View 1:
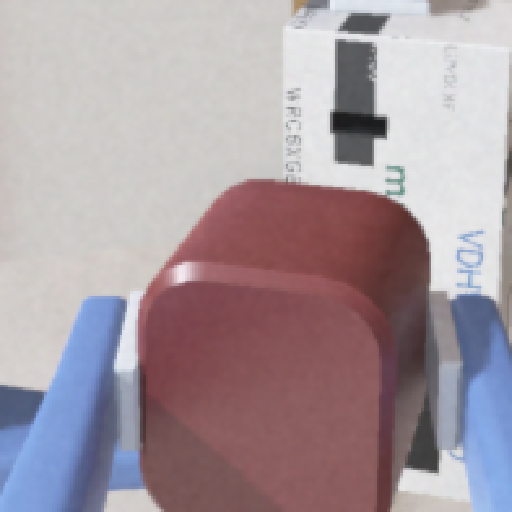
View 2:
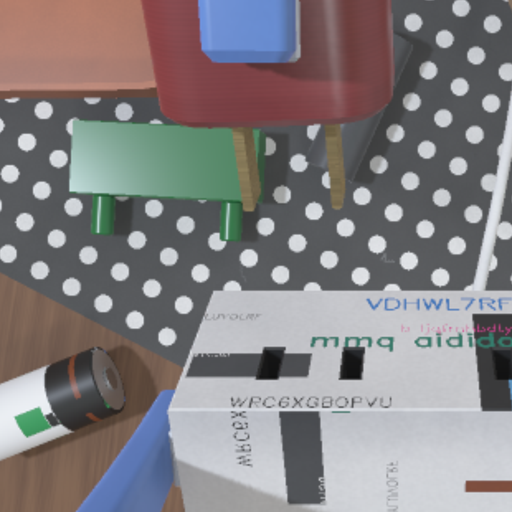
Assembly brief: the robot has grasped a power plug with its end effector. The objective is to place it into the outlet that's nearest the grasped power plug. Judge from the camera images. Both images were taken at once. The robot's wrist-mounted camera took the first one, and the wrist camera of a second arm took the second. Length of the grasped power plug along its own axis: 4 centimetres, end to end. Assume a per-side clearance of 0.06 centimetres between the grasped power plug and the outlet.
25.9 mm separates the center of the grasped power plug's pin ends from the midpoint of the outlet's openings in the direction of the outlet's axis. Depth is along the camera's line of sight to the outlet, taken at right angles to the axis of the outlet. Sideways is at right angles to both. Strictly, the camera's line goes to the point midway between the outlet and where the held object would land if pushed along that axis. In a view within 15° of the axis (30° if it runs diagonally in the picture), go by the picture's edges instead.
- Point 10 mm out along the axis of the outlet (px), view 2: (307, 309)
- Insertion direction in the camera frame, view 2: [0.00, 0.88, 0.47]
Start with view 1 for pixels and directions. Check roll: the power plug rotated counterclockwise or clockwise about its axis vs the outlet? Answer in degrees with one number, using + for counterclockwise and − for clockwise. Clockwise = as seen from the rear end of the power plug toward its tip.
0
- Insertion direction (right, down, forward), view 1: [0.24, -0.28, 0.93]
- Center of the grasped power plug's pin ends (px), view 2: (295, 201)
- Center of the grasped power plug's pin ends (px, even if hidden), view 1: (347, 244)
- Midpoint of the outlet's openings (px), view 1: (358, 166)
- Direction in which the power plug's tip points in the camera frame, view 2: [0.03, 0.89, 0.46]
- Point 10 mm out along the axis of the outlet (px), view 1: (341, 196)
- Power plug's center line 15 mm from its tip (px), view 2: (285, 104)
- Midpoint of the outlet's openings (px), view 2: (311, 362)
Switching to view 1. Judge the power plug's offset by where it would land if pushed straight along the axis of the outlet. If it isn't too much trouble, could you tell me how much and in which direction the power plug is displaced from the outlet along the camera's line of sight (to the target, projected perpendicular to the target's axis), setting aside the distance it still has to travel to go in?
3.0 mm toward the camera
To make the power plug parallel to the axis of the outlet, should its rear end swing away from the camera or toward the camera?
Away
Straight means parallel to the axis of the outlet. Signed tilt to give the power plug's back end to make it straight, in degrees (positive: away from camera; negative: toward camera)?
+2°
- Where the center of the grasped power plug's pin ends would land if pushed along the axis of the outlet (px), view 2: (306, 345)
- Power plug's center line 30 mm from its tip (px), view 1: (285, 368)
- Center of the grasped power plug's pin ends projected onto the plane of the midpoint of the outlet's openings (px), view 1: (389, 161)
